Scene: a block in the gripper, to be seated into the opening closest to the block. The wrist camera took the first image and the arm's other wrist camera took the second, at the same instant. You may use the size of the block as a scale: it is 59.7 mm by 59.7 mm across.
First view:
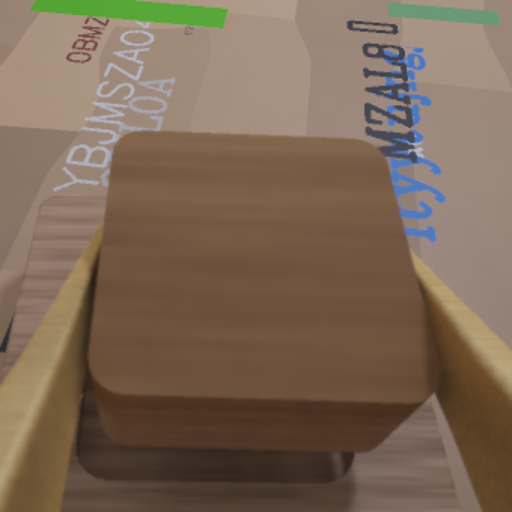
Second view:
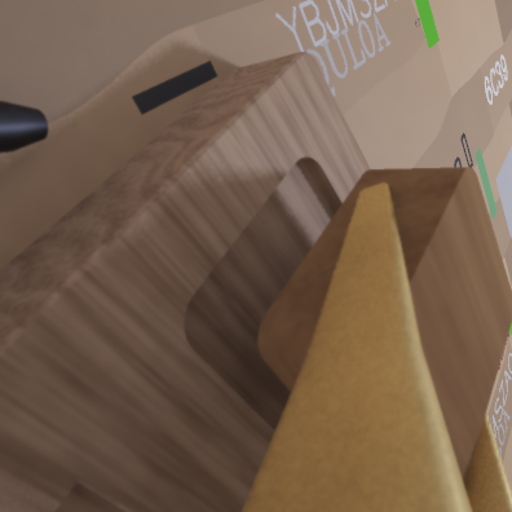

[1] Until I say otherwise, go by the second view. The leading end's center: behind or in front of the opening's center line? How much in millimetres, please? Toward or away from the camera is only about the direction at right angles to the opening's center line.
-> 5.2 mm behind

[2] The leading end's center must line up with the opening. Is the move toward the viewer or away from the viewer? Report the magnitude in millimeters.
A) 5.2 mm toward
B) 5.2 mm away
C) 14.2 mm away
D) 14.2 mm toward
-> A

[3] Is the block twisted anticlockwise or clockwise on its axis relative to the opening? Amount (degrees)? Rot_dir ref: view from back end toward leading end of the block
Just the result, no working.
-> 0°

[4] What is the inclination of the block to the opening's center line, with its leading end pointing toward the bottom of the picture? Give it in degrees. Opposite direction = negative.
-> -5

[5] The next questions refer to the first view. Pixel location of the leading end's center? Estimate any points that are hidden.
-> (239, 315)

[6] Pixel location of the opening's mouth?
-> (212, 350)

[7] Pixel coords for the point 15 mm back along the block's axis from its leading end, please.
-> (247, 283)

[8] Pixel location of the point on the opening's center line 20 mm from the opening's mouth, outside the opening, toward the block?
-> (215, 307)

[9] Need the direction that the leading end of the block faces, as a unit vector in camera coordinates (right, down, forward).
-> [-0.04, 0.60, 0.80]

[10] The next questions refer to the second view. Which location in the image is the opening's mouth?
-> (310, 301)

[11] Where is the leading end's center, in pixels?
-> (365, 313)

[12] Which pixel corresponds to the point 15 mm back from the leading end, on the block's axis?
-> (414, 319)

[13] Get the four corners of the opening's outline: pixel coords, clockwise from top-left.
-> (309, 145), (390, 288), (312, 468), (169, 326)

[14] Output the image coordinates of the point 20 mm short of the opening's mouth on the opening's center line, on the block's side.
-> (372, 303)

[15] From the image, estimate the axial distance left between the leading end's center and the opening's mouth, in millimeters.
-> 14.9

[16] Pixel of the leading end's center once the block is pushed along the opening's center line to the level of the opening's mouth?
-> (321, 311)

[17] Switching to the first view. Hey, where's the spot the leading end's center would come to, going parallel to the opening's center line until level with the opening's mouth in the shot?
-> (235, 346)
